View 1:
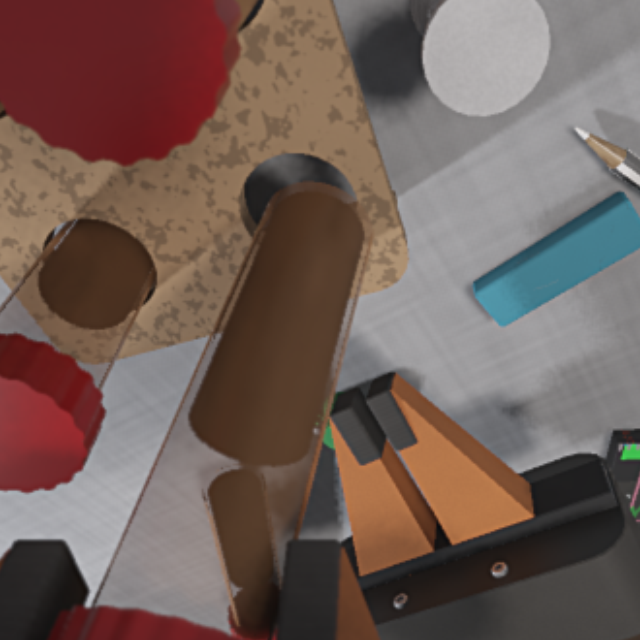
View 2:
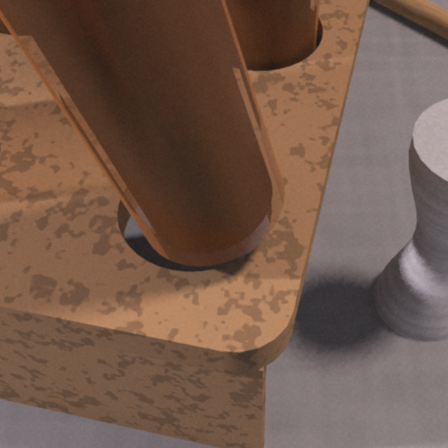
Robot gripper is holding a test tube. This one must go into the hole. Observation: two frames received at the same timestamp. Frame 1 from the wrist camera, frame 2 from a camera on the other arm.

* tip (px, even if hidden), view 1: [319, 226]
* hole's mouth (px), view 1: [298, 210]
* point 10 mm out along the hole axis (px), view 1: [295, 229]
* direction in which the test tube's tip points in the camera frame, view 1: [0.16, -0.74, 0.65]
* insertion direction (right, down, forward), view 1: [0.00, -0.62, 0.78]
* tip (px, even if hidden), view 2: [213, 205]
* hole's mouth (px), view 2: [194, 209]
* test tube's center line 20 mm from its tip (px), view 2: [178, 132]
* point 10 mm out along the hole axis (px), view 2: [190, 173]
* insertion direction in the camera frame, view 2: [0.01, 0.55, 0.83]
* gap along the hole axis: 6 mm
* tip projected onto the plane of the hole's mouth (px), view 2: [214, 225]
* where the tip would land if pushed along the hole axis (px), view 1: [321, 215]
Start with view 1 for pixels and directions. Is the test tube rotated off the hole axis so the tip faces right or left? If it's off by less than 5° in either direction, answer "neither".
right
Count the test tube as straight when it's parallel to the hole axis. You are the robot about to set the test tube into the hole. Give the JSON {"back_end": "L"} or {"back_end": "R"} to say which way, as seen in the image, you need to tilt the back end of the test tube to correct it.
{"back_end": "R"}
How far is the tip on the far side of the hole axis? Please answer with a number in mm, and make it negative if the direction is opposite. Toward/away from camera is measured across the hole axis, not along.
0
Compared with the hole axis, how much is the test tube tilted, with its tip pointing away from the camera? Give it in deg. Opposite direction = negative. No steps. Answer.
-12
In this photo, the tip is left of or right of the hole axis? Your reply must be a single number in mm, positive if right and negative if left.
+6
